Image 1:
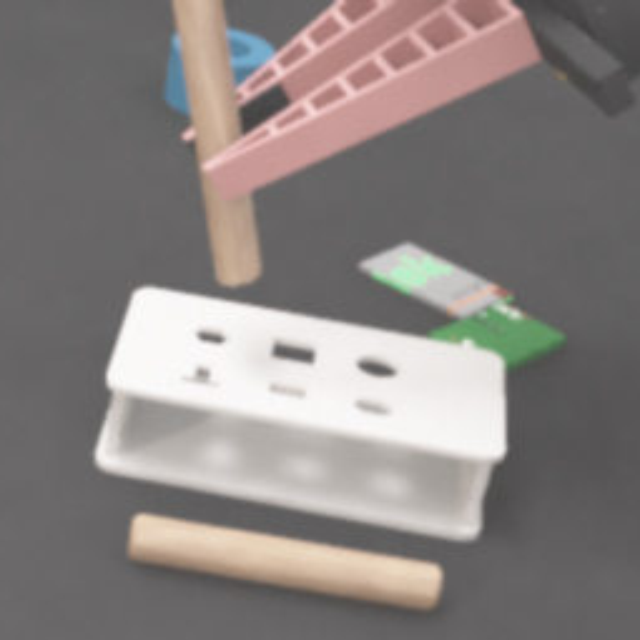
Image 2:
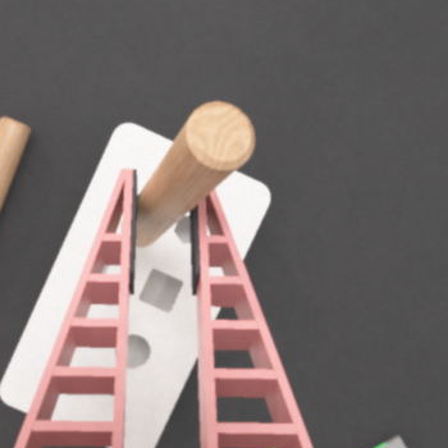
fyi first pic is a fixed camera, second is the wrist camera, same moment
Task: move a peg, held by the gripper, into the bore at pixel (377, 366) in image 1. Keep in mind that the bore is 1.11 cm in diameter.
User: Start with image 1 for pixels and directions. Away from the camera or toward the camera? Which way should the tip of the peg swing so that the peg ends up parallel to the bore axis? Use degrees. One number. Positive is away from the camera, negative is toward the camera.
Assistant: 3
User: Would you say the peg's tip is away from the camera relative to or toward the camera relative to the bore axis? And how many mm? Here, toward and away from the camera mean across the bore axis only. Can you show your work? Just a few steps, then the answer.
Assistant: Image 1: tip at (239, 278), bore at (377, 366)
Image 2: tip at (139, 228), bore at (133, 351)
Let g be the gap along the axis, d the offset away from image 1's camera, and s the offset to the right in image 1
s ≈ -37.3 mm
In image 1 it looks 13.1 mm out along the axis: 0.88 g + 0.48 d + 0.02 s = 13.1
In image 2 it looks -1.2 mm across the axis (right is positive): 0.93 d - 0.36 s = -1.2
Solving: g = 24.3 mm, d = -15.7 mm
Answer: toward, 15.7 mm
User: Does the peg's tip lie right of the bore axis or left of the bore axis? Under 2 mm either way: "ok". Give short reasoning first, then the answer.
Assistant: Tip at (239, 278), bore at (377, 366)
Gap along the axis ≈ 24.4 mm
Pushed straight in, it lands at (222, 366)
Its miss has a component of 151.1 px left
Scale that way ≈ 4.05 px/mm
Offset = 151.1 / 4.05 = 37.3 mm
Answer: left
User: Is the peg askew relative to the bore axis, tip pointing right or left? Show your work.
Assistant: Tip at (239, 278)
50 mm back along its center line: (208, 72)
If it were straight, that would be at (278, 77)
The difference has a component of 70.9 px left
At about 4.48 px/mm, that's 70.9 / 4.48 = 15.8 mm
Its back end leans asin(15.8 / 50) = 18° that way, so its tip points right
Answer: right
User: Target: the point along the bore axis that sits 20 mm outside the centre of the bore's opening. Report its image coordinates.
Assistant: (395, 296)
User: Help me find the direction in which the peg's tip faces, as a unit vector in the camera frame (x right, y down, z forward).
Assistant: [0.20, 0.84, 0.50]
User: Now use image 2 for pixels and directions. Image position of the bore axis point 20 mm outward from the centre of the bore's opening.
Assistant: (131, 372)
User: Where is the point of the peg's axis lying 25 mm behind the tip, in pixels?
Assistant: (159, 206)
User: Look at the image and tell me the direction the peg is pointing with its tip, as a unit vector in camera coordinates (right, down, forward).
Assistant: [-0.20, 0.19, 0.96]
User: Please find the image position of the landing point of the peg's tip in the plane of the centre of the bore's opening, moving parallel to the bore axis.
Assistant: (141, 222)
